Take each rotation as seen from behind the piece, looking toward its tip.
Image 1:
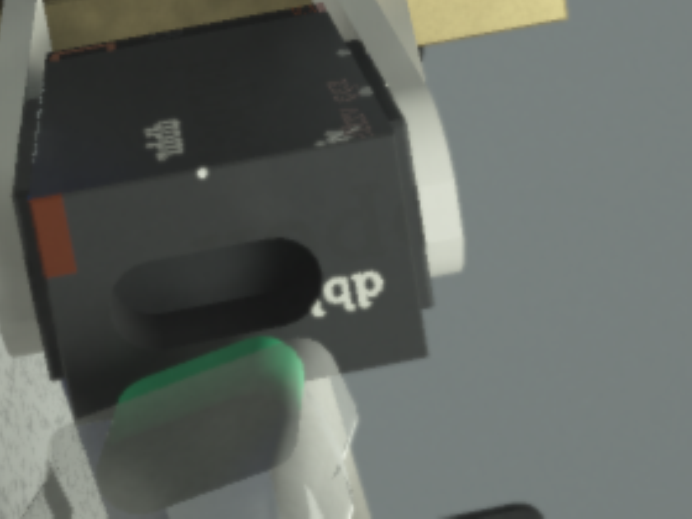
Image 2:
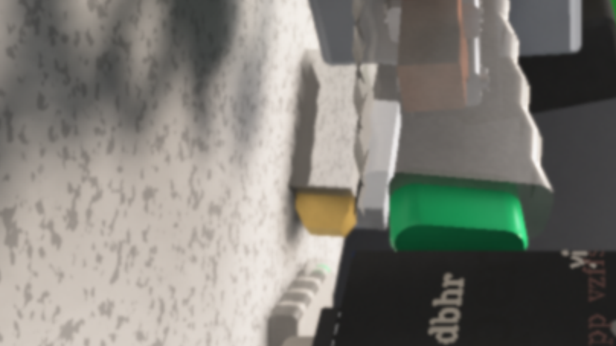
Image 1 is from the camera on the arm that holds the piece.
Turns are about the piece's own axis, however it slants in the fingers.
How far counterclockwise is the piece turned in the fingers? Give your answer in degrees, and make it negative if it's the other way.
15

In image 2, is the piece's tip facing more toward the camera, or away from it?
toward

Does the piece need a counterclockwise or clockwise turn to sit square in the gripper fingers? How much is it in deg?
15 deg clockwise
